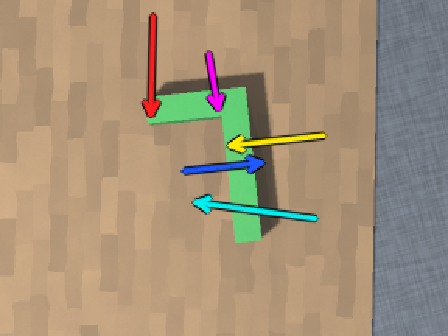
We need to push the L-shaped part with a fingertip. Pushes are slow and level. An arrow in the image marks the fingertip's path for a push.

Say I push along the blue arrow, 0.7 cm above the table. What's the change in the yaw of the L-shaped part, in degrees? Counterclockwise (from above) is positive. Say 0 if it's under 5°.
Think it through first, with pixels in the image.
The push goes from [184, 171] to [261, 162].
In the image, it goes mostly right.
The center of mass is at [222, 146].
The push's line passes below the center of mass.
Pushing right, below the center of mass, turns it counterclockwise.
Answer: 26
